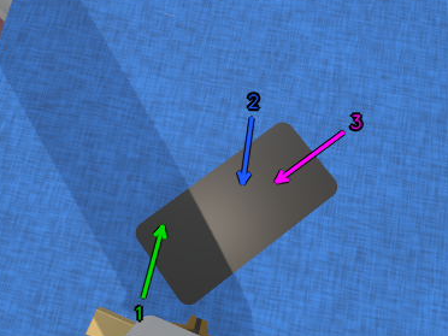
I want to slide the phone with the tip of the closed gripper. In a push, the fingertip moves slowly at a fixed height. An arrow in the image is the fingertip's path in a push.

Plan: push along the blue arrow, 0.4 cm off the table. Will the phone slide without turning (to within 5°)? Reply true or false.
false
